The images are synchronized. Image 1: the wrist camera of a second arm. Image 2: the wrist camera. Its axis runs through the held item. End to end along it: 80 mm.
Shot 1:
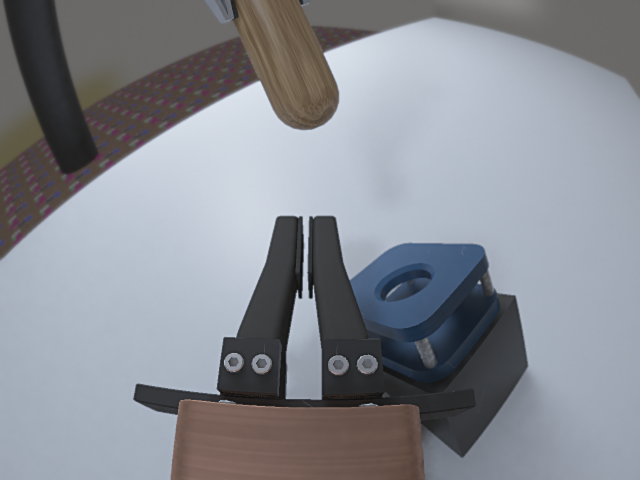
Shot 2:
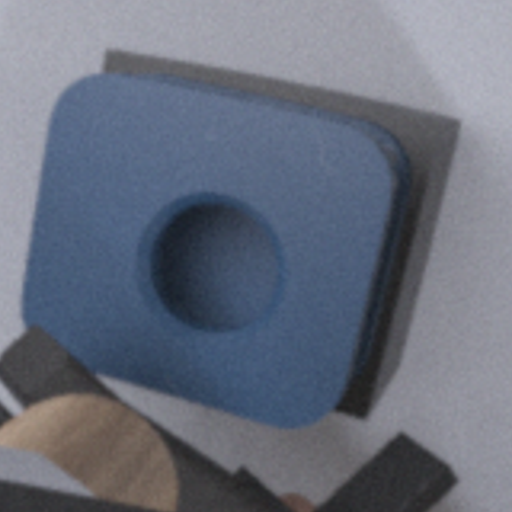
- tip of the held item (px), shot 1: (318, 127)
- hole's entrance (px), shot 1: (403, 281)
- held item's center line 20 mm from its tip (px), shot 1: (294, 72)
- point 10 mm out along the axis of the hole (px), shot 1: (395, 261)
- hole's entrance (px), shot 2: (209, 269)
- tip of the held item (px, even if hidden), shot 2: (105, 465)
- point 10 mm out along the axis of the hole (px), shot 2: (192, 278)
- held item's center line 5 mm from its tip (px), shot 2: (93, 477)
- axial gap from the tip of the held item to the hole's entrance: 7.02 cm
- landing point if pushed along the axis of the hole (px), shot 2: (250, 346)
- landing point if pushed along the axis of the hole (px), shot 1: (402, 301)
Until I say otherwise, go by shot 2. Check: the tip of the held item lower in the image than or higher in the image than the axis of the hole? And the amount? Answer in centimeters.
1.30 cm lower
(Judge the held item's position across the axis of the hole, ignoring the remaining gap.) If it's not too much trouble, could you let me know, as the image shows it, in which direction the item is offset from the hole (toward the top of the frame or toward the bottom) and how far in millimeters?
Toward the bottom of the frame, 13.0 mm
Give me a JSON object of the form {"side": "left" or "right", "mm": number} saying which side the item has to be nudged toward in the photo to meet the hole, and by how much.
{"side": "left", "mm": 7.9}
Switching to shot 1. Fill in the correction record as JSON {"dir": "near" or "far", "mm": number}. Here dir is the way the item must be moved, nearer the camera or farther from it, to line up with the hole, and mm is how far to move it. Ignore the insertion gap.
{"dir": "far", "mm": 14.8}
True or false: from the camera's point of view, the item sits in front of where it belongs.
True
